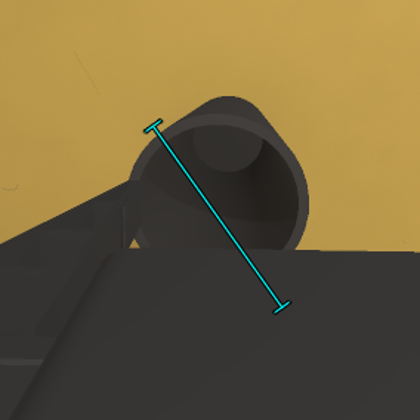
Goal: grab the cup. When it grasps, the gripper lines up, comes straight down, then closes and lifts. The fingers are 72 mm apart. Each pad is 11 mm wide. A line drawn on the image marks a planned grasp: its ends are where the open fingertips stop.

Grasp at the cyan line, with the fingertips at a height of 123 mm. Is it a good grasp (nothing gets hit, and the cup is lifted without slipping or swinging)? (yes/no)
no
